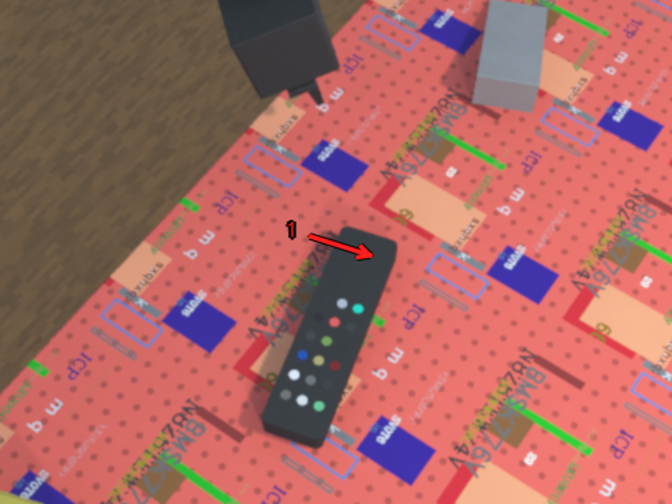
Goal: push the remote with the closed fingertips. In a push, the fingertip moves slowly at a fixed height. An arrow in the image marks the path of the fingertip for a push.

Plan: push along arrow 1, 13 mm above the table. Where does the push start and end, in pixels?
From (310, 236) to (369, 255)

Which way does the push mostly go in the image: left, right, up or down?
right

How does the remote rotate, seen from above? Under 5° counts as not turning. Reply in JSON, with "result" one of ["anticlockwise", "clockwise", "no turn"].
{"result": "clockwise"}
